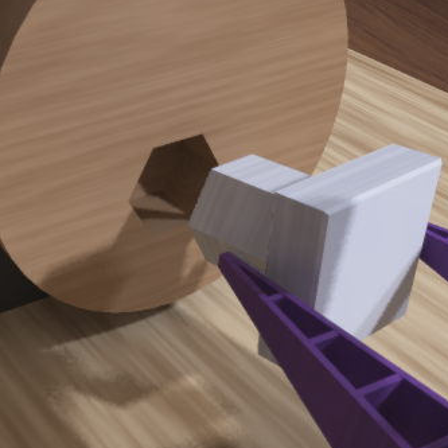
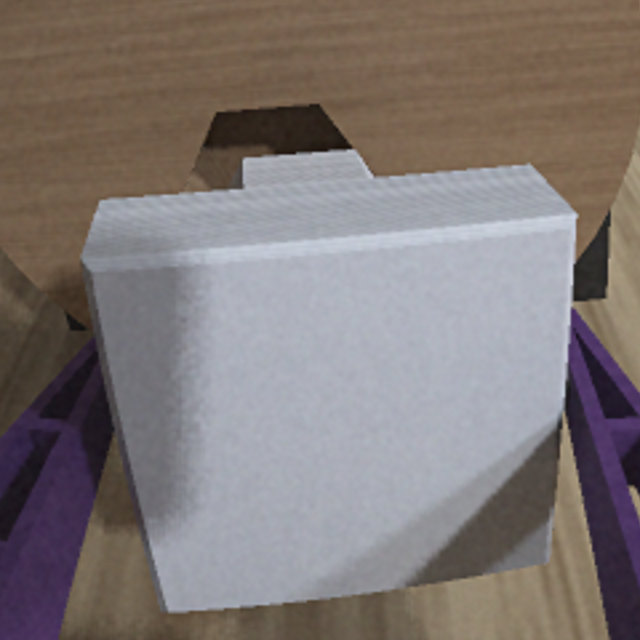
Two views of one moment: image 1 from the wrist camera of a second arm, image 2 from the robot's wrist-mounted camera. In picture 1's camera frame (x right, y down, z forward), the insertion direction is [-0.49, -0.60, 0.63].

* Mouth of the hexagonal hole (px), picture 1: (176, 186)
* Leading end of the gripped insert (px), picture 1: (225, 207)
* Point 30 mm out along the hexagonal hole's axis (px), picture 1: (233, 232)
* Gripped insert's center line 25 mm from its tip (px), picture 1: (291, 235)
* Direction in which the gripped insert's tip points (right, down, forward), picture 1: [-0.63, -0.46, 0.62]
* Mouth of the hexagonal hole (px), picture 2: (278, 188)
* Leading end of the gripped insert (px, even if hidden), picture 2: (304, 240)
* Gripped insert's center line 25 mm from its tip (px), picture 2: (320, 321)
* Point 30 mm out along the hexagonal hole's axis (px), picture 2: (255, 287)
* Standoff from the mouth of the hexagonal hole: 17.9 mm
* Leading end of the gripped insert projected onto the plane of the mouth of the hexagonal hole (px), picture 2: (313, 186)
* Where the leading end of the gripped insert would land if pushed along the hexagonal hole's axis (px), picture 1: (192, 181)

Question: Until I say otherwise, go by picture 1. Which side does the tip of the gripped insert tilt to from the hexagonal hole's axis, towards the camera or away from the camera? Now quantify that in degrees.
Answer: 4° towards

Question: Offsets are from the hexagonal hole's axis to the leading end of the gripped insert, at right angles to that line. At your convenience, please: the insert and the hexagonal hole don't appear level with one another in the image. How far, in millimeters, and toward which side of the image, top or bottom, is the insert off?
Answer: Toward the top, 4.2 mm

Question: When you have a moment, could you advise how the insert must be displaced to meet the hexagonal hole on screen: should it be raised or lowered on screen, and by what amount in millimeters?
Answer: Lowered, 4.2 mm

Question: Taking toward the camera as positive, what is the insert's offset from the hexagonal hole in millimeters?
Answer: -4.2 mm

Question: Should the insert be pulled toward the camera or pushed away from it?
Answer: pulled

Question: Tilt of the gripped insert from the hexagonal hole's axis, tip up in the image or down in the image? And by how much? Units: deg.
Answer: 11° down

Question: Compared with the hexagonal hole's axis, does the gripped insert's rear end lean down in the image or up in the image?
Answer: Up

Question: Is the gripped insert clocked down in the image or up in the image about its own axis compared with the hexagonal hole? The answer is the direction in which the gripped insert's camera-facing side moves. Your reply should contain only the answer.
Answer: Up

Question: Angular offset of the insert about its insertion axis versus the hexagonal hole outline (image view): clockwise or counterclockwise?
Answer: clockwise

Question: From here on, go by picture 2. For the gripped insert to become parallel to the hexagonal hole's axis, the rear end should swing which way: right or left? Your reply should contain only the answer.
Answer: Left

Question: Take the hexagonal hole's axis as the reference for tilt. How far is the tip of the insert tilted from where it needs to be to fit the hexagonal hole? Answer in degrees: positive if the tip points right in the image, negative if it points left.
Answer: -8°
